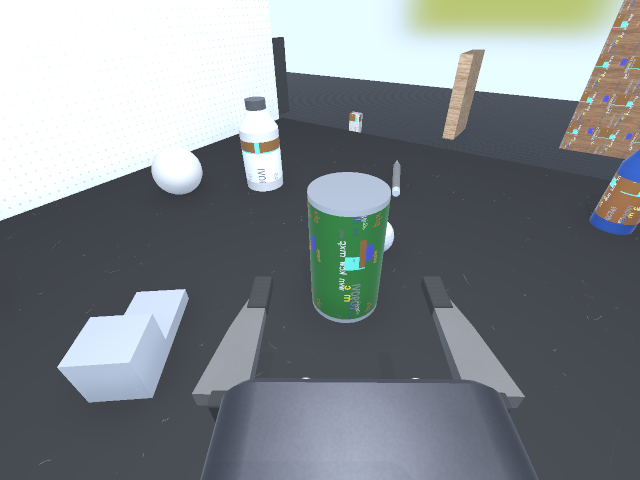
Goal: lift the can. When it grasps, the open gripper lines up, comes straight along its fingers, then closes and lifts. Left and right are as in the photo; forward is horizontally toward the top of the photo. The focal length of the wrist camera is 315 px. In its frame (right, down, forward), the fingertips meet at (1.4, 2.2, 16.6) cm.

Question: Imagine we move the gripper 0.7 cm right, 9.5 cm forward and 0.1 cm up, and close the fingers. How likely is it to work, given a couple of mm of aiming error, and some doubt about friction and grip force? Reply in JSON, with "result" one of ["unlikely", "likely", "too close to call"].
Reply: {"result": "too close to call"}

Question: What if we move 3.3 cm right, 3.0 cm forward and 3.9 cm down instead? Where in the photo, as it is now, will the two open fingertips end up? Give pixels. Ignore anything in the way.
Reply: (332, 291) and (448, 291)

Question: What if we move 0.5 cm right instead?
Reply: (283, 280) and (431, 280)

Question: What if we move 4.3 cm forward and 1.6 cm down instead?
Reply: (283, 254) and (400, 253)

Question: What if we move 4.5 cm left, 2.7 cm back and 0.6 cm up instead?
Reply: (165, 313) and (337, 313)

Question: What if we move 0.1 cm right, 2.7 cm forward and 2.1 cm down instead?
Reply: (283, 275) and (406, 275)

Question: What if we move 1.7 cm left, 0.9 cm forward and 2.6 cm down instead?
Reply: (250, 302) and (380, 302)

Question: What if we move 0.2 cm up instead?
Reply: (272, 278) and (422, 277)

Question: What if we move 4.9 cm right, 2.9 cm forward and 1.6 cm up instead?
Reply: (360, 224) and (498, 223)
